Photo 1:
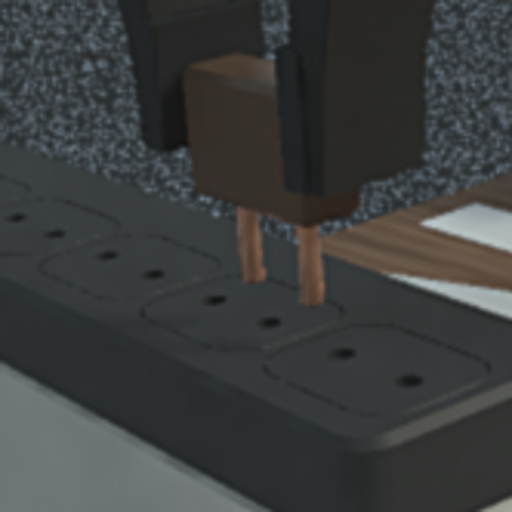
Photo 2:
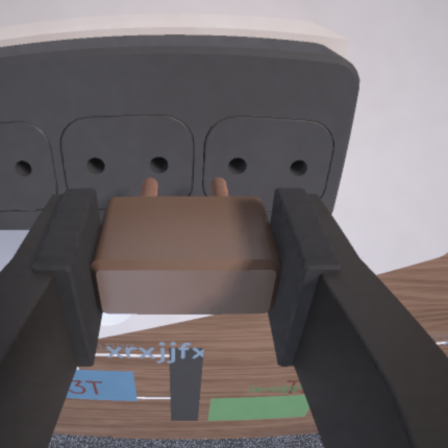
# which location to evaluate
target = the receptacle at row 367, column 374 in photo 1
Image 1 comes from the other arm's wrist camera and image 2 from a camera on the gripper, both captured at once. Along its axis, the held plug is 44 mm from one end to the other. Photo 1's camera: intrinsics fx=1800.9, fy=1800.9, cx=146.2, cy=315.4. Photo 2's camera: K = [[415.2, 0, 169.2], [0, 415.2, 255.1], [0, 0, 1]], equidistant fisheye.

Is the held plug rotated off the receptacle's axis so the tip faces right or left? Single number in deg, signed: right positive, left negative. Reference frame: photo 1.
-1
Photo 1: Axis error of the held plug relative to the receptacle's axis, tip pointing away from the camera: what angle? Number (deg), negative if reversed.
0
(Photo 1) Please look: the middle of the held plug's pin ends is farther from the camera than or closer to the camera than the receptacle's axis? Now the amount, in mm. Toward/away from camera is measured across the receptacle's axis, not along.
19.6 mm farther
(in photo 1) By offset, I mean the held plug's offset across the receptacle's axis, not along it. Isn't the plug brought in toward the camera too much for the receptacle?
No
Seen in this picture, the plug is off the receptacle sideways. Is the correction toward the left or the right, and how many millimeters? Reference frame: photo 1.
Toward the right, 16.3 mm
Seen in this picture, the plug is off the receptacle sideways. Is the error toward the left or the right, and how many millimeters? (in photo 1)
Toward the left, 16.3 mm
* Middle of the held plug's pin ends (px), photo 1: [282, 292]
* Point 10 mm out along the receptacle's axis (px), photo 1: [371, 317]
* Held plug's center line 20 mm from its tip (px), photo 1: [274, 194]
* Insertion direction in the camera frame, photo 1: [0.11, 0.93, 0.36]
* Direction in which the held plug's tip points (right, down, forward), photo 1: [0.10, 0.93, 0.35]
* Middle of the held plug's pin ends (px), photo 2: [184, 183]
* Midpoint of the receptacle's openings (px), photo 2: [268, 166]
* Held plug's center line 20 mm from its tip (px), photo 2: [185, 223]
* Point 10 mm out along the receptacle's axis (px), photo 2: [275, 183]
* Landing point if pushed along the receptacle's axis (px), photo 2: [183, 168]
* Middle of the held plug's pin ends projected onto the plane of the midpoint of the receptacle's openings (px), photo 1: [285, 334]
